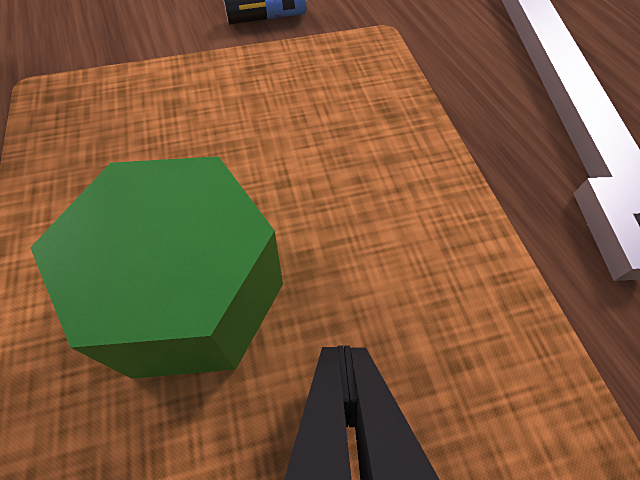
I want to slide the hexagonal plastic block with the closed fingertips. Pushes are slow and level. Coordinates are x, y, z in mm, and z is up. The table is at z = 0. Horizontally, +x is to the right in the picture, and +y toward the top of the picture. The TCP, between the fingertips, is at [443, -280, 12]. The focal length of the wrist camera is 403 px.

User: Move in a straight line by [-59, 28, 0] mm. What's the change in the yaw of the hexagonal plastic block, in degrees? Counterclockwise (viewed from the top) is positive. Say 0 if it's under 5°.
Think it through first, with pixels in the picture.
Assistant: The push goes from [343, 356] to [187, 281].
In the picture, it goes mostly left.
The center of mass is at [174, 268]. Projected to the push's height, it's at [182, 279].
The push's line passes through the center of mass.
Pushing left, through the center of mass, slides it with almost no turn.
Answer: 0
